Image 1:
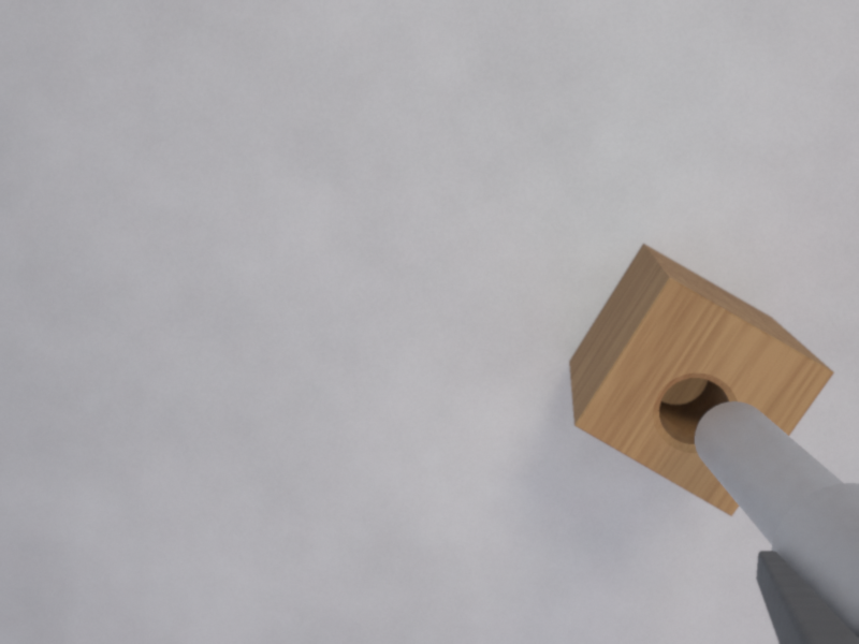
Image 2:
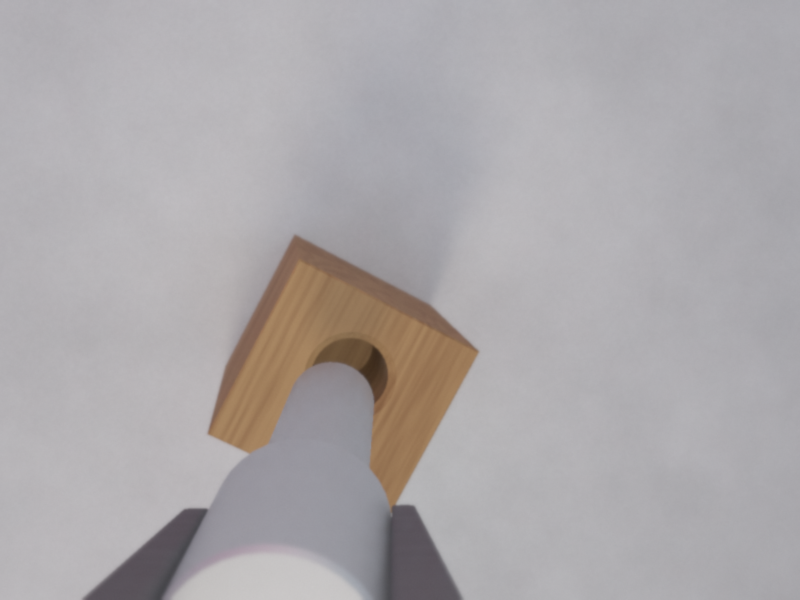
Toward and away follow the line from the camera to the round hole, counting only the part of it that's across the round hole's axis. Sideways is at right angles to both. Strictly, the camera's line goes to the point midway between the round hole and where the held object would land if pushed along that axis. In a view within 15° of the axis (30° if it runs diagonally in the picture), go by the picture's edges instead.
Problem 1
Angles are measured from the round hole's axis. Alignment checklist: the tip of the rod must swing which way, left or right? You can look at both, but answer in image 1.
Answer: right
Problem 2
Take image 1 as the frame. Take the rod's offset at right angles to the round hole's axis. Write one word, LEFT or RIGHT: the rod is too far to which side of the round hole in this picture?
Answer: RIGHT
